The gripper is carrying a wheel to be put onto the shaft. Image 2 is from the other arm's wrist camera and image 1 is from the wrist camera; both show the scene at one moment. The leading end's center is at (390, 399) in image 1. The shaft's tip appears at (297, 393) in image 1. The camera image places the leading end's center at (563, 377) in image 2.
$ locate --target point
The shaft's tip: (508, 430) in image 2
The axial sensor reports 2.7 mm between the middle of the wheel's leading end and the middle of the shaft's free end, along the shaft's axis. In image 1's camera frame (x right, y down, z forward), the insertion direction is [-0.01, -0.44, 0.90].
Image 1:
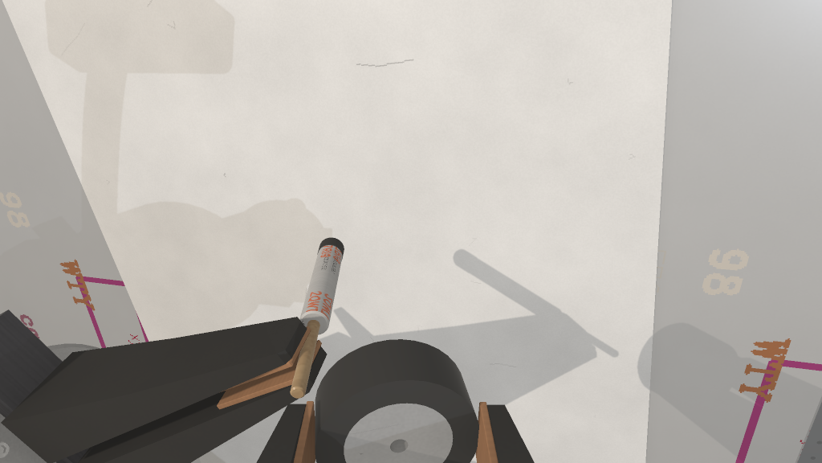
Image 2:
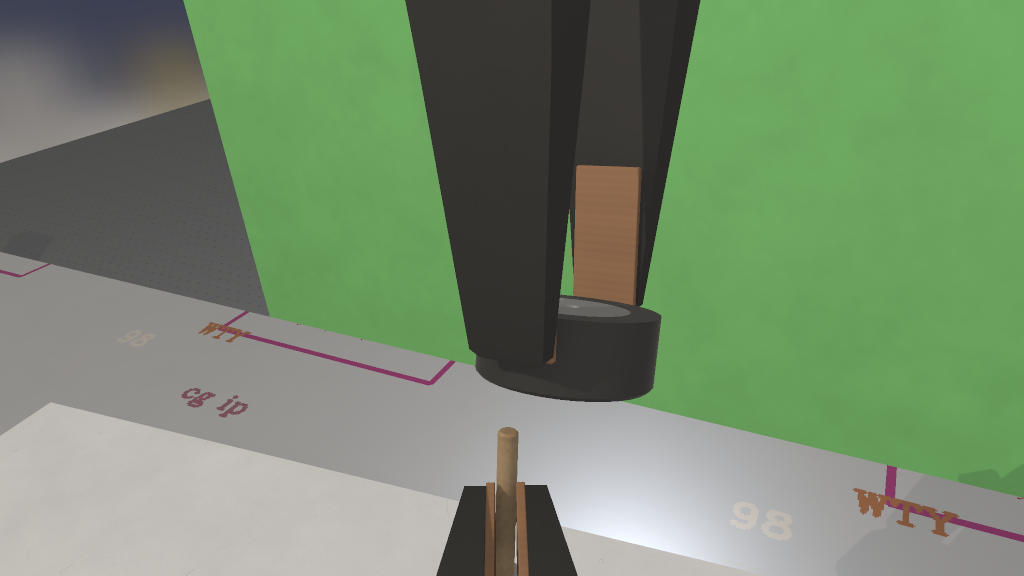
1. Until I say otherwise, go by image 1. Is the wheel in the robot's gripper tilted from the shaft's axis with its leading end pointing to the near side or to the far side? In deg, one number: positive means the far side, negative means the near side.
2

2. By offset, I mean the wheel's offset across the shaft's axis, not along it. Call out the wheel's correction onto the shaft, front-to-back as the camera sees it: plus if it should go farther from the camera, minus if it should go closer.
+4 mm

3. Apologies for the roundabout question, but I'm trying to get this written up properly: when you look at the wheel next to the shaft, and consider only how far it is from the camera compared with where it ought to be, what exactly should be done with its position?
Move it farther from the camera

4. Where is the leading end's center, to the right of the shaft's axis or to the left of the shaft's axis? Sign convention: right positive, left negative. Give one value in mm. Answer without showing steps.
24

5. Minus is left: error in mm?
24 mm
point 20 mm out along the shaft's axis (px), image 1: (282, 456)
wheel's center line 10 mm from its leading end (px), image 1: (396, 428)
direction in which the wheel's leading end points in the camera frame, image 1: [-0.15, -0.43, 0.89]
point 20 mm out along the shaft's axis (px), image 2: (510, 326)
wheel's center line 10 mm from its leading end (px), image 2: (568, 331)
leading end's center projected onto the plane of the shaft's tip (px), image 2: (562, 389)
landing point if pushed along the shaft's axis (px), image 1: (390, 391)
